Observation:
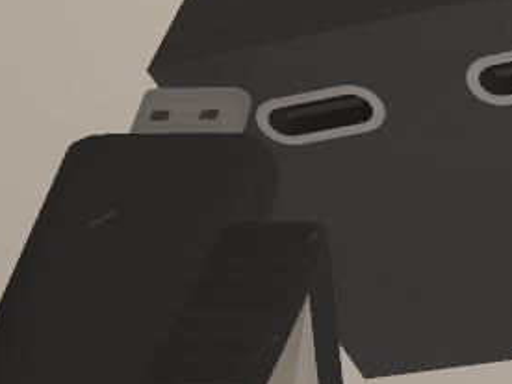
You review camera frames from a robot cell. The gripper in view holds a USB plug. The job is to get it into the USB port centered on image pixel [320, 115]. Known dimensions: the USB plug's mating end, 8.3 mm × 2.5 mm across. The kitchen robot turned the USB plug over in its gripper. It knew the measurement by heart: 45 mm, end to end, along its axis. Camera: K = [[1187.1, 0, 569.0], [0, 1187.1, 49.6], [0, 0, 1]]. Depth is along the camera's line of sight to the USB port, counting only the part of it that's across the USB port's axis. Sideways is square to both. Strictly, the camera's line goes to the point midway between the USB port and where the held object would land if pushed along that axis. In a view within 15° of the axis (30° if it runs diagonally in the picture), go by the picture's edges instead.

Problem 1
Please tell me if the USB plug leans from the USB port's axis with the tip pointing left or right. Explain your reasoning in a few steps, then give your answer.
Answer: Tip at (198, 97)
20 mm back along its center line: (126, 306)
If it were straight, that would be at (101, 305)
The difference has a component of 24.5 px right
At about 16.07 px/mm, that's 24.5 / 16.07 = 1.5 mm
Its back end leans asin(1.5 / 20) = 4° that way, so its tip points left
=> Left

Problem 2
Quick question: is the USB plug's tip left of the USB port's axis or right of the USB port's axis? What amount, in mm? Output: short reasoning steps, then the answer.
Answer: Tip at (198, 97), USB port at (320, 115)
Gap along the axis ≈ 1.5 mm
Pushed straight in, it lands at (204, 84)
Its miss has a component of 119.0 px left
Scale that way ≈ 12.98 px/mm
Offset = 119.0 / 12.98 = 9.2 mm
=> Left, 9.2 mm

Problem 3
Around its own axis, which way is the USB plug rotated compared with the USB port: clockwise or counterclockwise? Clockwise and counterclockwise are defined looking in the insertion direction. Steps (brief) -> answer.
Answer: Across its tip, its midline runs from (145, 98) to (251, 96)
Matched to the USB port, that would run from (151, 109) to (245, 85)
So it's rolled about 17° clockwise
=> Clockwise
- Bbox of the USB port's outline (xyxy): [268, 94, 373, 135]
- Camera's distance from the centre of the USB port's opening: 9.7 cm
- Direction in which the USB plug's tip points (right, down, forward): [-0.01, -0.64, 0.76]
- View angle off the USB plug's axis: 45°
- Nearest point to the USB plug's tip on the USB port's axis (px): (315, 128)
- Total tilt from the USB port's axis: 5°
